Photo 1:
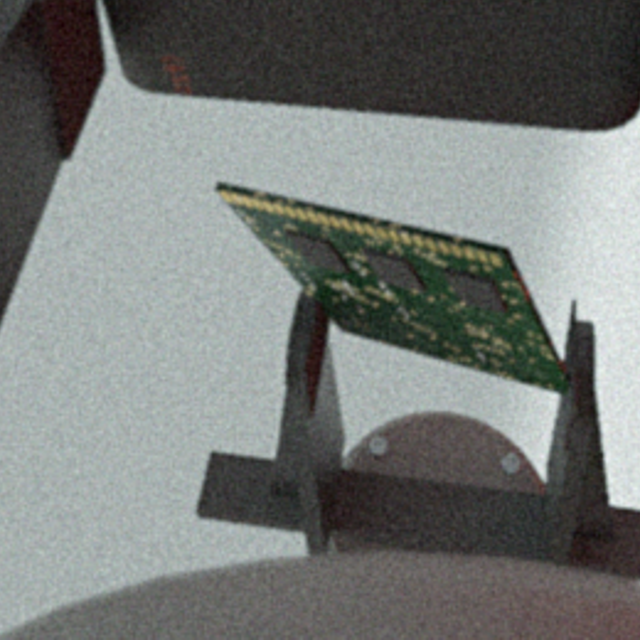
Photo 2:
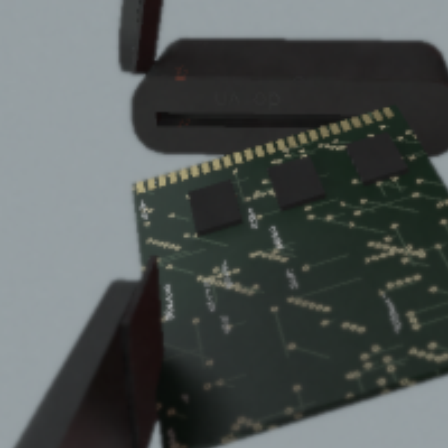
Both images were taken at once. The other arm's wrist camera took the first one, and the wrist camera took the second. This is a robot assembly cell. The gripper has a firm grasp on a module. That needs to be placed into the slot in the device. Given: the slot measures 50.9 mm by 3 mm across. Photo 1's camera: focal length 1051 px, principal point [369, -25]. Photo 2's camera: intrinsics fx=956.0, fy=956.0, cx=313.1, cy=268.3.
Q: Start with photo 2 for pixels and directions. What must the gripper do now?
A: Tilt the module's rear end 15 deg to the left and 8 deg nearer to the camera, pivoting on its leading end. Roll it 14 deg clockwise, as seen from its rear end. Move the module 1.2 mm to the right and 3.9 mm further from the camera. Then guide it straight in.

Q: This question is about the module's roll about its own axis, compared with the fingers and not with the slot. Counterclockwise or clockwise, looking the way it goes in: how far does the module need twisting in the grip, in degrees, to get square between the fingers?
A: clockwise, 13 degrees

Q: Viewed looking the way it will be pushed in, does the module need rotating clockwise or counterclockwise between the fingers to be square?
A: clockwise
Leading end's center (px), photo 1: [351, 215]
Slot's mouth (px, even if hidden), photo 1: [347, 61]
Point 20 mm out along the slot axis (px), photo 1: [354, 154]
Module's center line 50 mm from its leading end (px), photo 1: [433, 331]
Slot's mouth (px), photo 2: [277, 120]
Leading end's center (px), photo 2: [265, 147]
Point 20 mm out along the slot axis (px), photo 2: [270, 151]
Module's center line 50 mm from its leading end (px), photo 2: [325, 319]
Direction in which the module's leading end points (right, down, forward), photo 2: [-0.21, -0.58, 0.79]
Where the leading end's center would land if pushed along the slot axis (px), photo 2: [275, 101]
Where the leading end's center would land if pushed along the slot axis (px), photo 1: [340, 83]

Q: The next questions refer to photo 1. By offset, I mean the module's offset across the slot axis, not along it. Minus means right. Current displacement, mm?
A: 1.2 mm
